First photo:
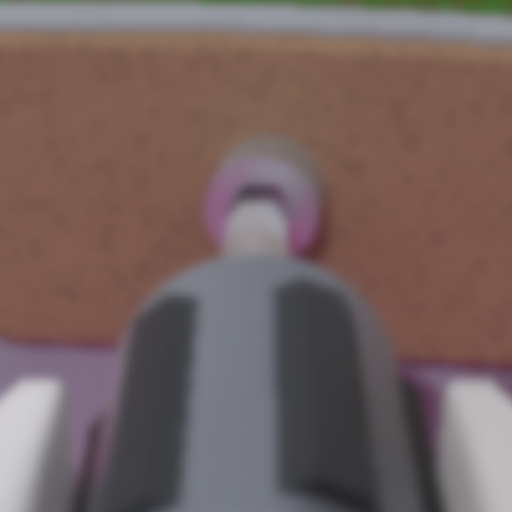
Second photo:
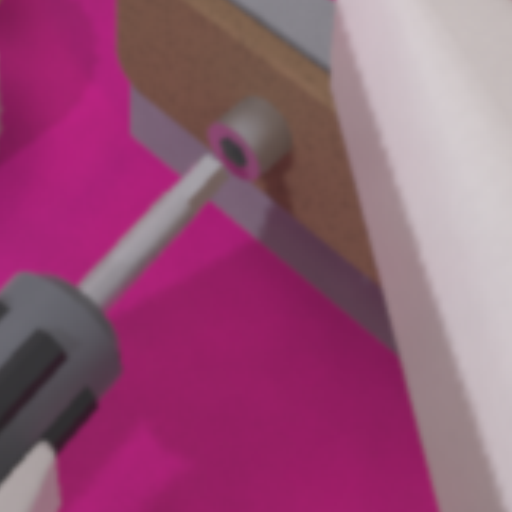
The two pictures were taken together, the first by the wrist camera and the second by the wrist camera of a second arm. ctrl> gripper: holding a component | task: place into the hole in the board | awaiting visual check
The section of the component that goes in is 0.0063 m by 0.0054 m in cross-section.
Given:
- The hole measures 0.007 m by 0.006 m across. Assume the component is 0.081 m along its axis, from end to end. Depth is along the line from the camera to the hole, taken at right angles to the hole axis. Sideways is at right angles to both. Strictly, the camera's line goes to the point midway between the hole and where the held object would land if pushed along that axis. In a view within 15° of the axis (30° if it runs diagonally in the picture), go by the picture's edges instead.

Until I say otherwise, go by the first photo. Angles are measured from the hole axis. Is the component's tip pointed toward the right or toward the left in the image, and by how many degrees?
Toward the left, 7°

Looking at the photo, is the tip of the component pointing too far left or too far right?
It's pointing too far left.
